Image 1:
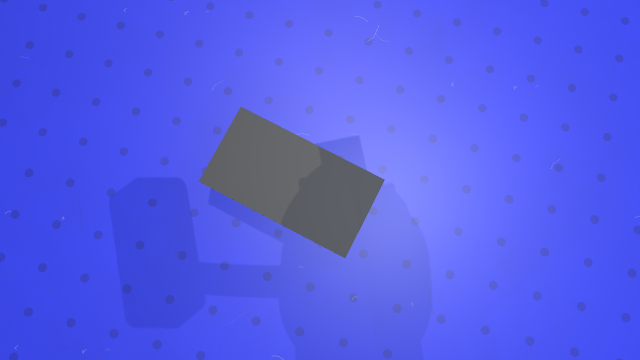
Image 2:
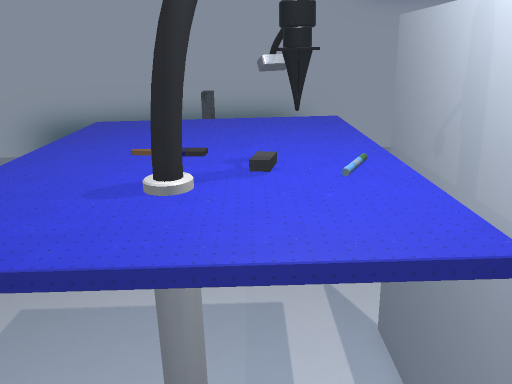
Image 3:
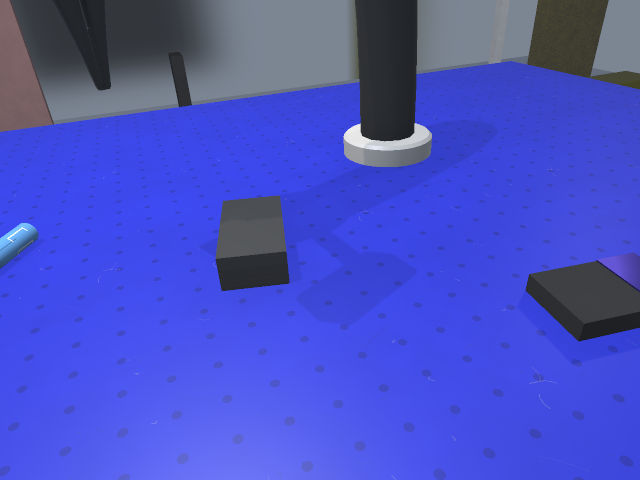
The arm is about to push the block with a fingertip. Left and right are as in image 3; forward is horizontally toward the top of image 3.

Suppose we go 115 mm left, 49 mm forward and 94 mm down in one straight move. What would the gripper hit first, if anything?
Nothing
